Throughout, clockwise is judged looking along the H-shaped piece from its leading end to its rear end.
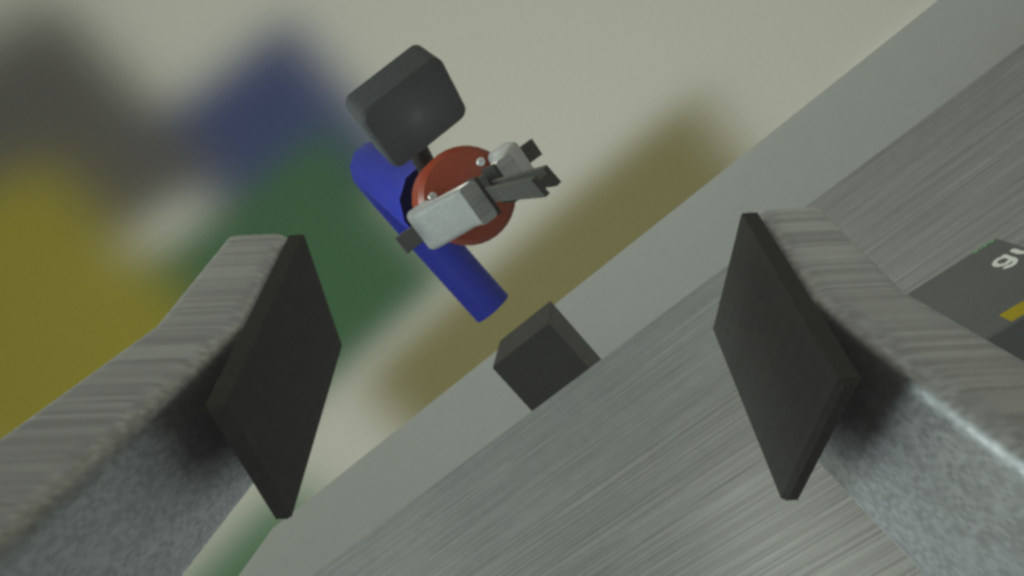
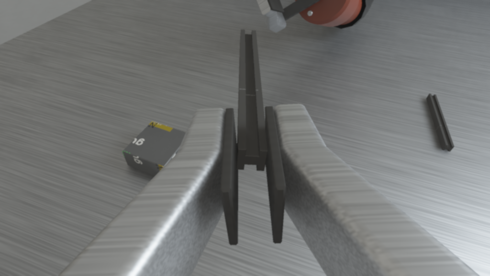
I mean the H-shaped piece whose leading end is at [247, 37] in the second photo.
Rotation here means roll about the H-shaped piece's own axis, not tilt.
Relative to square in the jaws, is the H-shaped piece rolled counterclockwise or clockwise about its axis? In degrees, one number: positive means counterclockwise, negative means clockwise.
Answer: +7
